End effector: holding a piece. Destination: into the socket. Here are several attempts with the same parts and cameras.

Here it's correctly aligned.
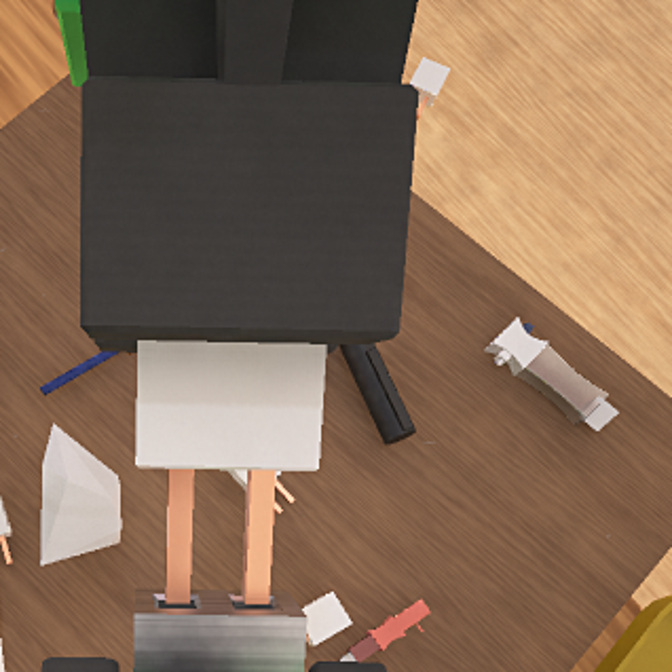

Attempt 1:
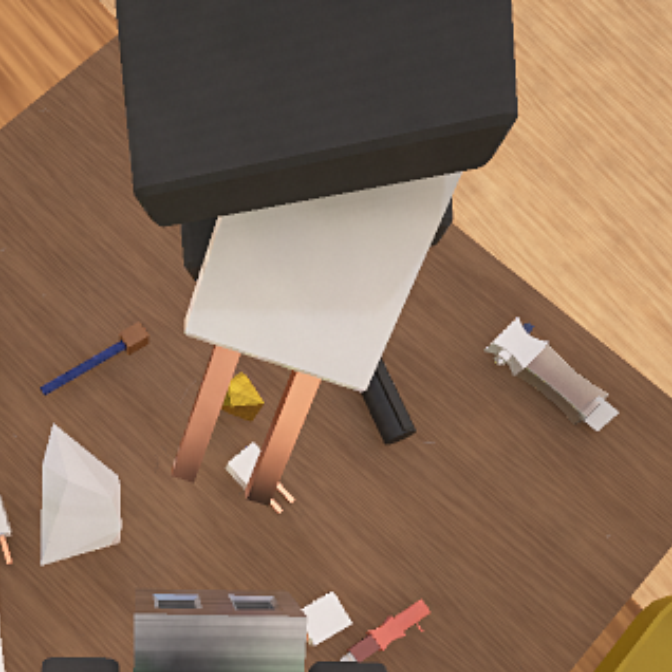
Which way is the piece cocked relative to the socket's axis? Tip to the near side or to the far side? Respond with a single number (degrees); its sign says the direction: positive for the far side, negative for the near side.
12
